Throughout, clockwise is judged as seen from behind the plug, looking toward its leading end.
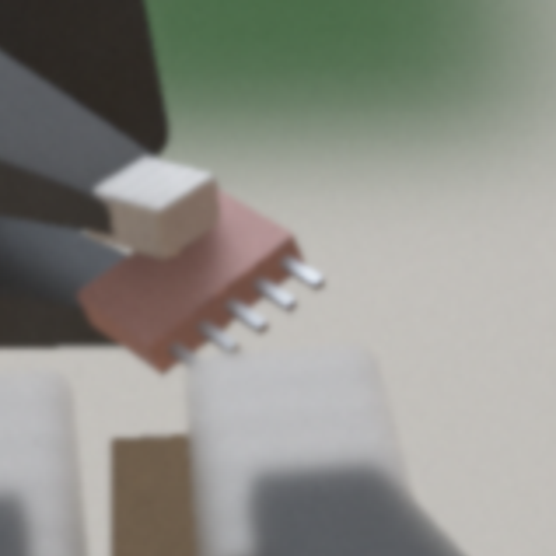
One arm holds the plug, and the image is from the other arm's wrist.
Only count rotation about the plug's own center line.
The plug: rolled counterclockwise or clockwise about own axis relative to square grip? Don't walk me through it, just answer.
clockwise
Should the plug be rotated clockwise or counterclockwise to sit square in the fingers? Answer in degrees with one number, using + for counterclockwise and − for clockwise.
18
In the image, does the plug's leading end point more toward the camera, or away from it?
toward
